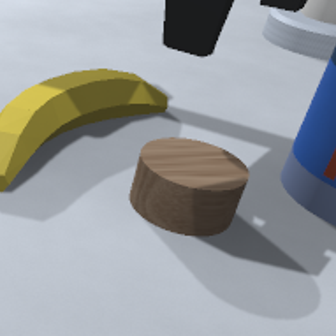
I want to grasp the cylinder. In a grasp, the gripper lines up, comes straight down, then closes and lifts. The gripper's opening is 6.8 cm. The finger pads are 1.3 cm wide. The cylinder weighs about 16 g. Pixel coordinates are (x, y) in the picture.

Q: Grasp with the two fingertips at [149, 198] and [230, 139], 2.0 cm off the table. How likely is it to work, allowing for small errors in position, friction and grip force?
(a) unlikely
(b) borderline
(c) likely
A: b
